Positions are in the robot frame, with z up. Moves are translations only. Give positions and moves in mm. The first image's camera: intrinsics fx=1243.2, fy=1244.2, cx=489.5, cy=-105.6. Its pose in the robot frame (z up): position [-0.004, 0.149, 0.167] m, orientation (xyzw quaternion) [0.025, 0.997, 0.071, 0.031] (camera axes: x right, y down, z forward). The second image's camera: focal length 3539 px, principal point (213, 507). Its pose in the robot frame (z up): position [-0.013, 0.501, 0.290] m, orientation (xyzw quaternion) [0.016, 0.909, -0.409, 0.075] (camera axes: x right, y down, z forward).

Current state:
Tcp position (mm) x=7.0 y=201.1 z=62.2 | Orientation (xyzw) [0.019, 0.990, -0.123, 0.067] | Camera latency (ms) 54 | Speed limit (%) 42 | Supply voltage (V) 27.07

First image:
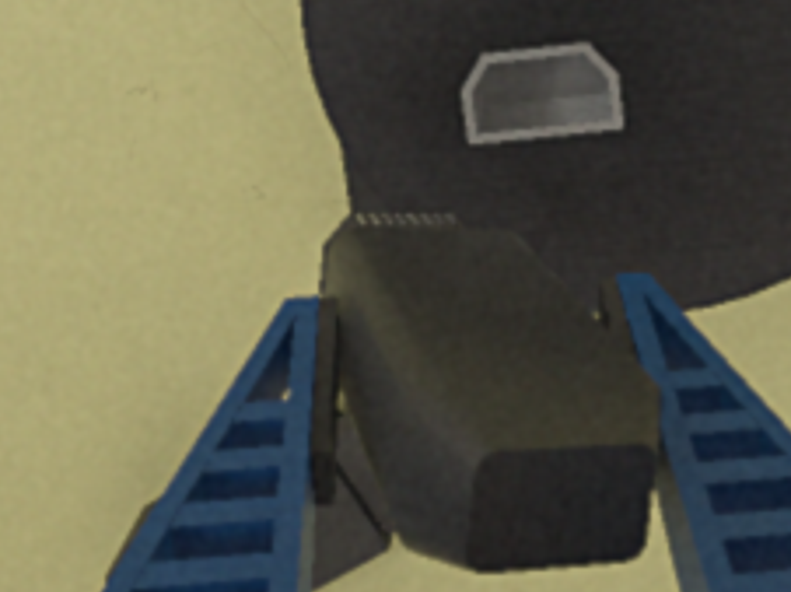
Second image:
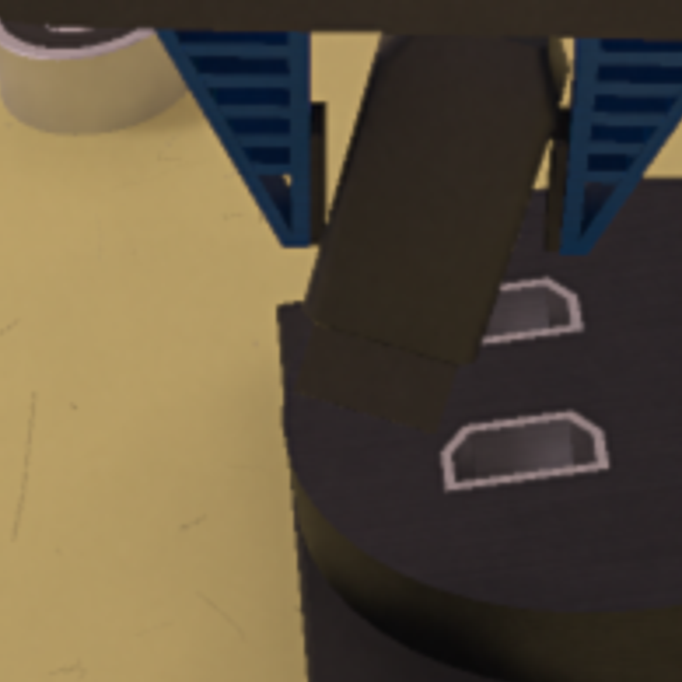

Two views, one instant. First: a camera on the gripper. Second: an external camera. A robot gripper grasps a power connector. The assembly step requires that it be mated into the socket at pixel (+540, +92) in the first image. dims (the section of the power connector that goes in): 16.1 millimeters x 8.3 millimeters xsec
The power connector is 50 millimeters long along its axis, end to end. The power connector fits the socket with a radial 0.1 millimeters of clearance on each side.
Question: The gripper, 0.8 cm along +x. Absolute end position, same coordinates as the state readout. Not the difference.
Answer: x=15.0 y=201.1 z=62.2
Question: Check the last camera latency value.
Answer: 54 ms
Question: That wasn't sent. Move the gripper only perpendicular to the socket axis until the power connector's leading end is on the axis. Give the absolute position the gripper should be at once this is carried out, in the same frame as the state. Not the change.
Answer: x=-8.2 y=190.4 z=62.2
